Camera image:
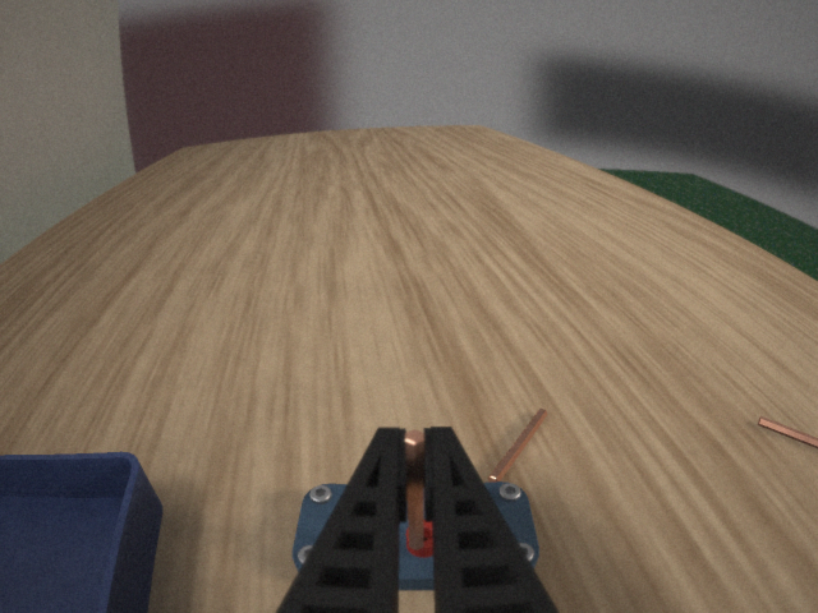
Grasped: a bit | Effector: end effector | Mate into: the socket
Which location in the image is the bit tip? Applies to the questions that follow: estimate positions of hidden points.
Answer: (416, 544)
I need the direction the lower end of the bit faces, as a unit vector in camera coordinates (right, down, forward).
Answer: [0.02, 0.87, 0.49]
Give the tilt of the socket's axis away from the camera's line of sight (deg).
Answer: 34°
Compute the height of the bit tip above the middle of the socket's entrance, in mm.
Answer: 1.1 mm
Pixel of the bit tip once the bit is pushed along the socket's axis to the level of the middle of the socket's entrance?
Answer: (416, 546)
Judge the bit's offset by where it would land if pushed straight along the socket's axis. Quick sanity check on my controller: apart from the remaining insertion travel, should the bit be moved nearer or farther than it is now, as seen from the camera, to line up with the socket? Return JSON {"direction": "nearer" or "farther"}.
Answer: {"direction": "farther"}
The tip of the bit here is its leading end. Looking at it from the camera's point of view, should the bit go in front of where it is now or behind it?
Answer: behind
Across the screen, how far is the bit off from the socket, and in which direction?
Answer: 1.9 mm to the left
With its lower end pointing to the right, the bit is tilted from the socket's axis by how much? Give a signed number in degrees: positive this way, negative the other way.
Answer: 0
